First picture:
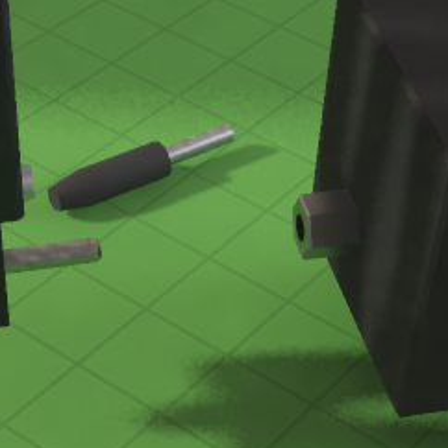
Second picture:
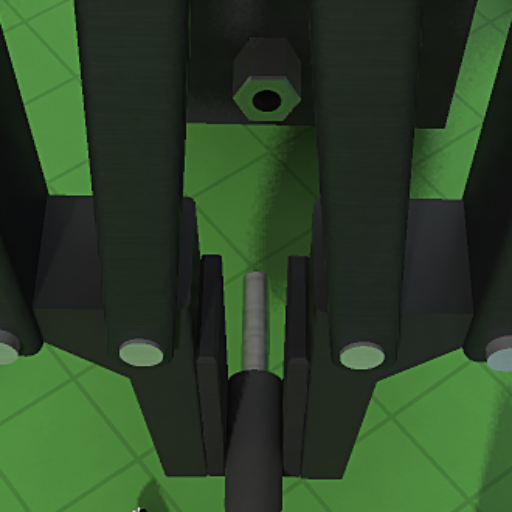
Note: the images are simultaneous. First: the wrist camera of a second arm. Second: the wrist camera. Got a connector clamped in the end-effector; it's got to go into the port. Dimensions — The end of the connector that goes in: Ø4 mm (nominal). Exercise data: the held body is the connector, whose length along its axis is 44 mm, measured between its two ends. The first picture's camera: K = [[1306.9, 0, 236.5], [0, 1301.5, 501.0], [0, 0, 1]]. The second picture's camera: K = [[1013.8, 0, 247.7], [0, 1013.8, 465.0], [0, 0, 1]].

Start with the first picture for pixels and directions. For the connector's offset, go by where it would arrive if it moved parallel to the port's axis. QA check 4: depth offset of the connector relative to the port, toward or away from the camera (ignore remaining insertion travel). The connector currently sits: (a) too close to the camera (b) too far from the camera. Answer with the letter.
b
